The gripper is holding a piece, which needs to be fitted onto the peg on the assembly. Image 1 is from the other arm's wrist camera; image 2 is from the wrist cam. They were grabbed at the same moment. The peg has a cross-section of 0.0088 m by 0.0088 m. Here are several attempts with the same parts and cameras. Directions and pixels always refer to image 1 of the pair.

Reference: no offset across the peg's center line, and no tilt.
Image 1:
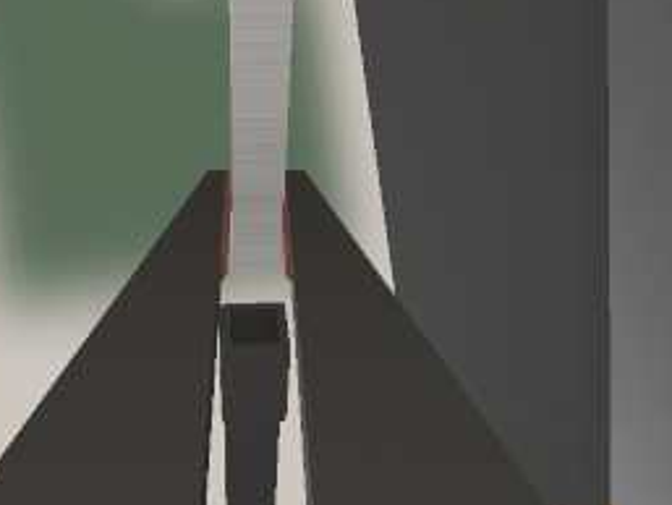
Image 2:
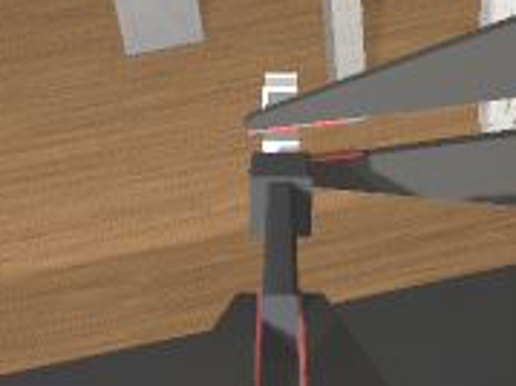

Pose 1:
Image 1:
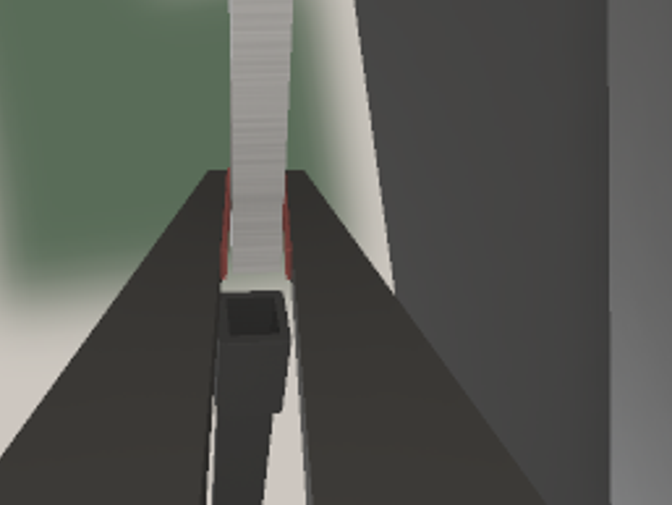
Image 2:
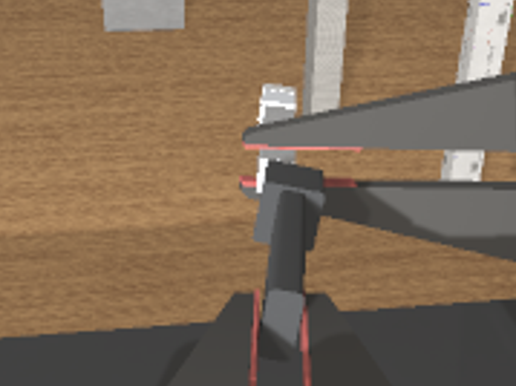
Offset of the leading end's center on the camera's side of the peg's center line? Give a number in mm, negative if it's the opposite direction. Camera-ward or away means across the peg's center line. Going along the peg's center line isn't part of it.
+3.6

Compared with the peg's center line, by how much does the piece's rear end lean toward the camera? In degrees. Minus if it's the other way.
-2

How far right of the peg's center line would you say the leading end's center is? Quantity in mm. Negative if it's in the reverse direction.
-0.3

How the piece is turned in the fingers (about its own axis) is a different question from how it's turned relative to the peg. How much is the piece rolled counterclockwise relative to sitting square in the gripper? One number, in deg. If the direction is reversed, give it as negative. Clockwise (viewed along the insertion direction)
-11
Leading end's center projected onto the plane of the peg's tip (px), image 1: (253, 270)
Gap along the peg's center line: 11.9 mm

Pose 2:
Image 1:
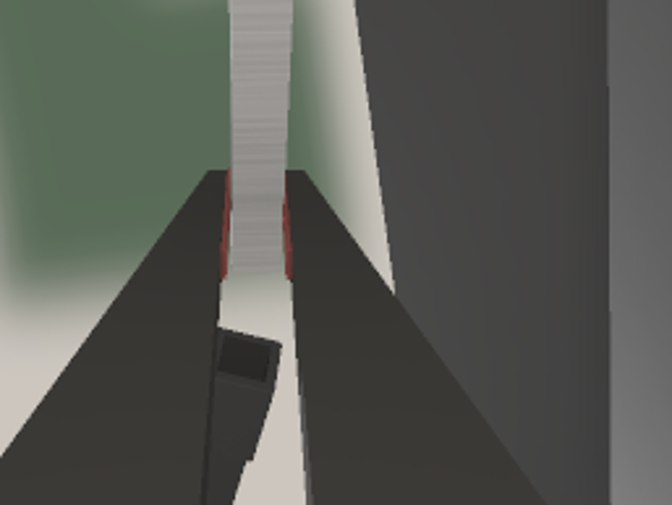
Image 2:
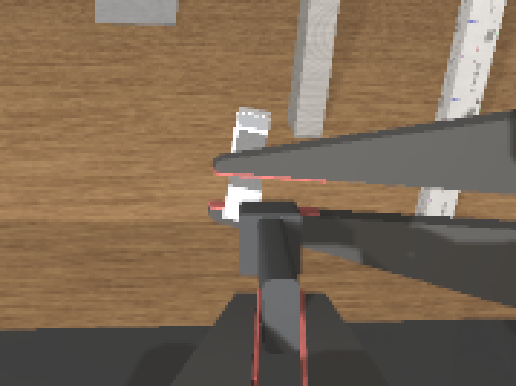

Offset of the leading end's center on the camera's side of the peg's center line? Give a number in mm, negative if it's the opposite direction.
+6.9

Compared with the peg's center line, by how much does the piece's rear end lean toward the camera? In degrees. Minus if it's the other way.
+1

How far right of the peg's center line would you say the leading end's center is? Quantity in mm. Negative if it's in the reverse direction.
-1.7

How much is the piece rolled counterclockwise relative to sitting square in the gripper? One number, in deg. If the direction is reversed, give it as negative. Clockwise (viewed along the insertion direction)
0
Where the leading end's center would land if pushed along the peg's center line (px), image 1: (245, 282)
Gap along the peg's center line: 20.2 mm

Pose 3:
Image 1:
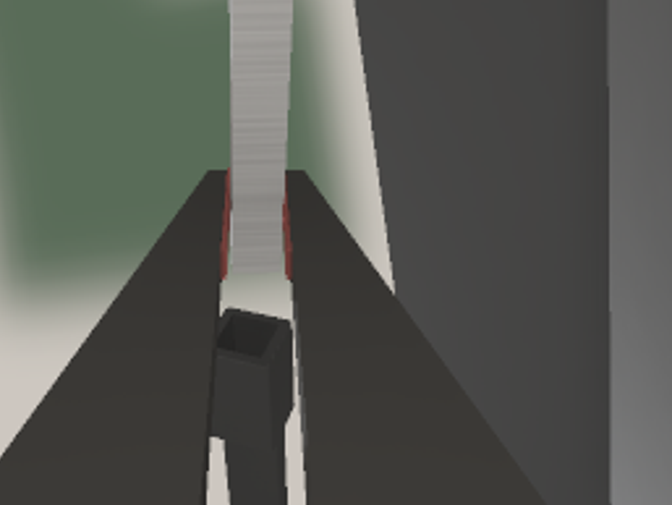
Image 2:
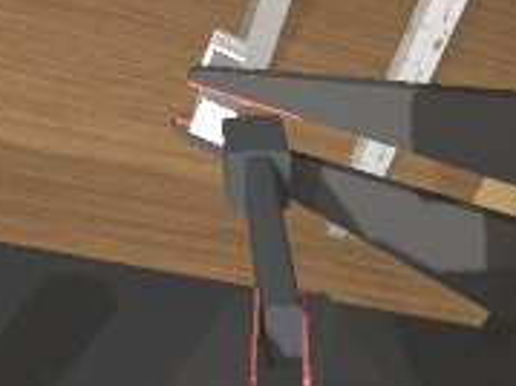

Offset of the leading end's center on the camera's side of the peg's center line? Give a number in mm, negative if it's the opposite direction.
+9.8

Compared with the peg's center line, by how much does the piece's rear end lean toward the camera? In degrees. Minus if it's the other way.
+6

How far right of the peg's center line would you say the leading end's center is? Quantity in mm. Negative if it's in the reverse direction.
-1.4

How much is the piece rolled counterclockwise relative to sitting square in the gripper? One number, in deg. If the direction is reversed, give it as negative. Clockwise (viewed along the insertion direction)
0
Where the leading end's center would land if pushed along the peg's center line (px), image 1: (246, 293)
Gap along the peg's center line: 10.7 mm
